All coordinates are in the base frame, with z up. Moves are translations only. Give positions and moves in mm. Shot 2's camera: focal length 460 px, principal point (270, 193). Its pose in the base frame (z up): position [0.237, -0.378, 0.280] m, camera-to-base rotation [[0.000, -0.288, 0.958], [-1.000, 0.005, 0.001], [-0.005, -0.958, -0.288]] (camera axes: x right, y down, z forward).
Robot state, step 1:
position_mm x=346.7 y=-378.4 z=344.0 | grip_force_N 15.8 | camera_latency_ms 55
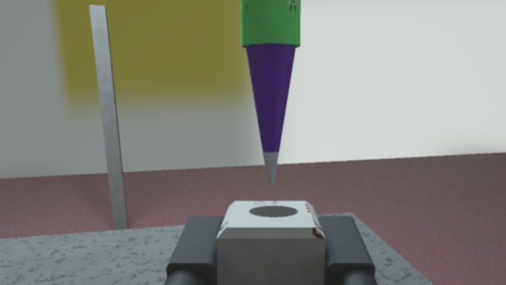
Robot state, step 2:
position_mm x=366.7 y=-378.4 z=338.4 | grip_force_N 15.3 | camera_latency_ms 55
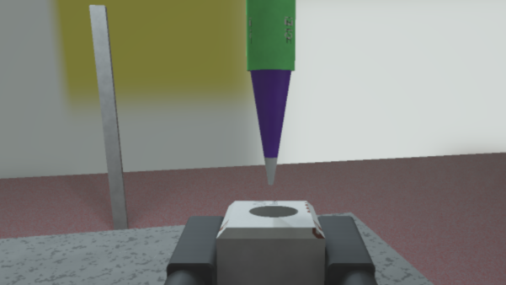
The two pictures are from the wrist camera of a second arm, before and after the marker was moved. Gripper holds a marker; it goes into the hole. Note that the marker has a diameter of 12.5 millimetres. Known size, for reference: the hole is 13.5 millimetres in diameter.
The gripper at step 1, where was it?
x=346.7 y=-378.4 z=344.0

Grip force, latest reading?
15.3 N

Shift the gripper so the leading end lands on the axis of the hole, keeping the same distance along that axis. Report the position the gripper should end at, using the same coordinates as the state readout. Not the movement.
x=365.4 y=-379.2 z=338.5
